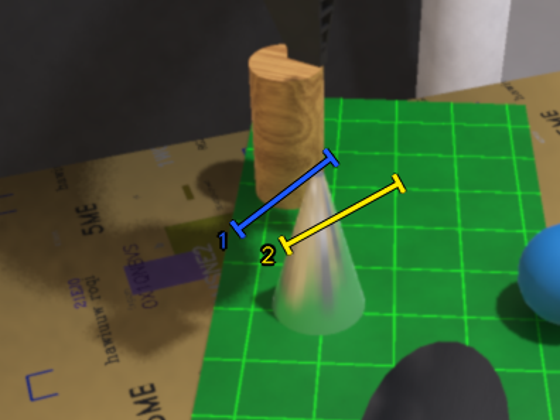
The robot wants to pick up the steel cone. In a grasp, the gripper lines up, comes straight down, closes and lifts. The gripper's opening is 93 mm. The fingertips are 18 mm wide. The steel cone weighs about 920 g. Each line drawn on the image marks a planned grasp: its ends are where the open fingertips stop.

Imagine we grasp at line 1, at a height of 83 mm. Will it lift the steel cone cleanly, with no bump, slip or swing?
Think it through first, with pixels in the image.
Open fingertips: (237, 229) and (331, 157)
Way in: clear.
Between the pads: nothing. They close 4 mm to the side of it.
Answer: No
